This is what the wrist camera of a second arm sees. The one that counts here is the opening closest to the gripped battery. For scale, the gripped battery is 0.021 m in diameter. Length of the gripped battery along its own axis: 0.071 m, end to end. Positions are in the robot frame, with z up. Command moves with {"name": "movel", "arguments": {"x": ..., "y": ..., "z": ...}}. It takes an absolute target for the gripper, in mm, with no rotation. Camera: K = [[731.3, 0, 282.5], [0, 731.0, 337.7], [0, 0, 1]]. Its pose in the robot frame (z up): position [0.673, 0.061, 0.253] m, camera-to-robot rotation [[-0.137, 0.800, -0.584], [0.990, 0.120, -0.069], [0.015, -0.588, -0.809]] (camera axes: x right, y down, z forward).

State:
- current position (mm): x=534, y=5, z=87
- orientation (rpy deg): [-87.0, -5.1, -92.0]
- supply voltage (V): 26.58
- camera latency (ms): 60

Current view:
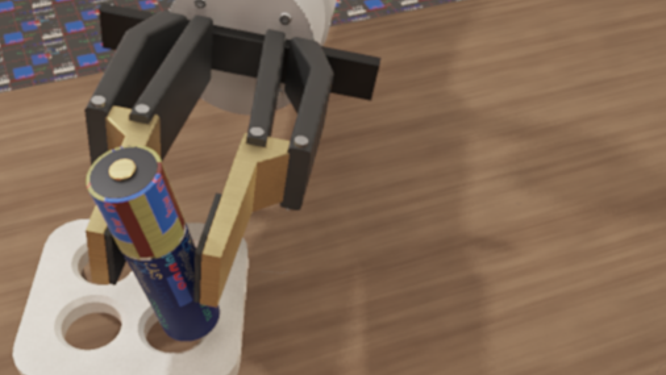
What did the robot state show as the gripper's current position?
x=534, y=5, z=87
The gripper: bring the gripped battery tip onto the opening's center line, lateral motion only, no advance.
{"name": "movel", "arguments": {"x": 535, "y": -2, "z": 87}}
